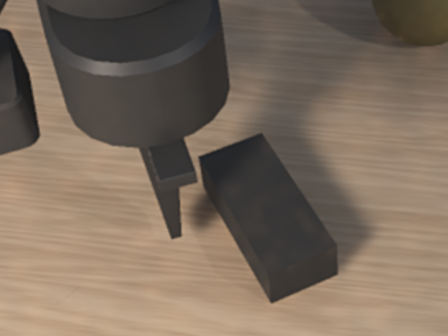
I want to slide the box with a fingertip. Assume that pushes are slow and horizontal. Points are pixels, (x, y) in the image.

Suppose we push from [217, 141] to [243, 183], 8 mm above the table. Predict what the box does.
It slides along with almost no turn.
